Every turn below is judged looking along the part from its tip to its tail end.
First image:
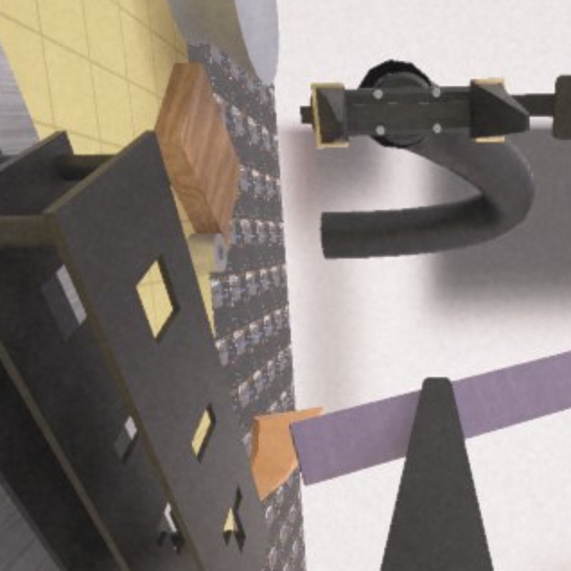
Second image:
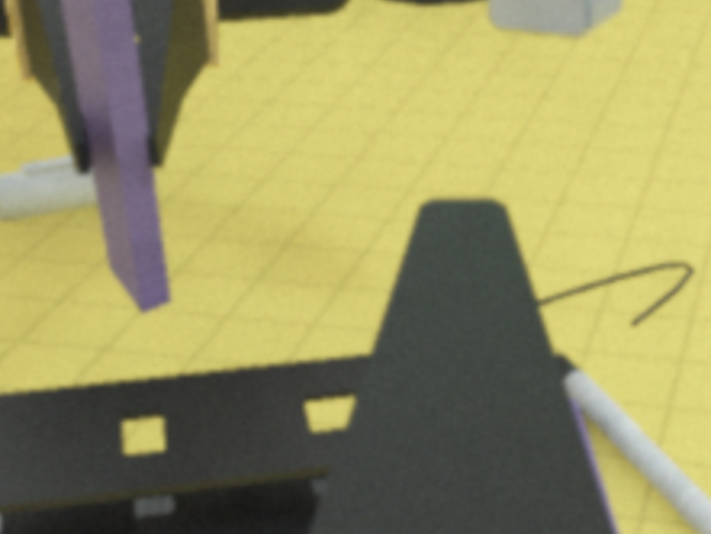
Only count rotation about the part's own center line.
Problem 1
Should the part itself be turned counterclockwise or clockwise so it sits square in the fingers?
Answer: counterclockwise
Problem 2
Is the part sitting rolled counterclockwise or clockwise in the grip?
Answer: clockwise
